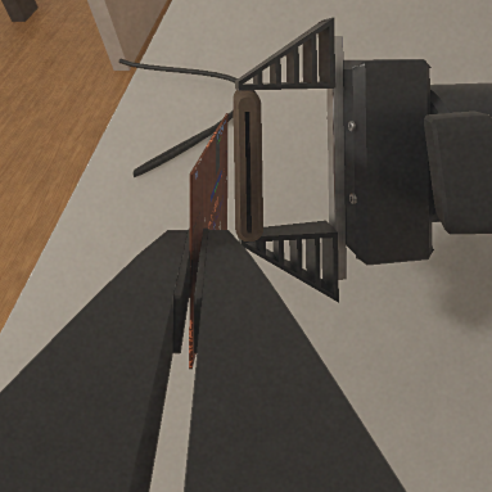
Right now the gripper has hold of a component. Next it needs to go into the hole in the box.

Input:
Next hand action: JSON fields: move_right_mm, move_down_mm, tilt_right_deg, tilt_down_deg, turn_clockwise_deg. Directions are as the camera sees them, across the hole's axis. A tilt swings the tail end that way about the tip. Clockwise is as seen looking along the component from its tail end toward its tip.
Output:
{"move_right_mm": 9.7, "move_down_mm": 0.9, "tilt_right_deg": 6, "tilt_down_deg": -4, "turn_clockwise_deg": -2}
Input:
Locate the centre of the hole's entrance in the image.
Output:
[248, 172]
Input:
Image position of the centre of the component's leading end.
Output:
[226, 172]
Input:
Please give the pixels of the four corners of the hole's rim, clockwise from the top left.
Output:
[244, 112], [249, 112], [251, 232], [246, 232]
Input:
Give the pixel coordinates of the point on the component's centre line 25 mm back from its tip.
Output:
[219, 192]
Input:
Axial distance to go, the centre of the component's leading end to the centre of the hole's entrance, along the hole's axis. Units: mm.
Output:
Unclear from nearly end-on: roughly 0 to 19 mm. A side view would help.
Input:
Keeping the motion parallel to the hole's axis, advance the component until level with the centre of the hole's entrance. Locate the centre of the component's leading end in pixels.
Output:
[227, 170]
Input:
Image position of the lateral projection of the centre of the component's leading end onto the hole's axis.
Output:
[248, 174]
